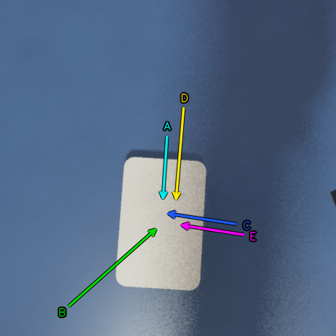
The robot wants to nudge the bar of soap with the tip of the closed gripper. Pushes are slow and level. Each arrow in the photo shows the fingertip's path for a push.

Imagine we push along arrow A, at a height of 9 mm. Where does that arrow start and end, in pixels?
From (167, 136) to (163, 197)

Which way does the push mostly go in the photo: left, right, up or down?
down

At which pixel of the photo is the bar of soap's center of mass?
(162, 222)

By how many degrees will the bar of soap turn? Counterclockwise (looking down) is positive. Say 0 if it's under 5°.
0
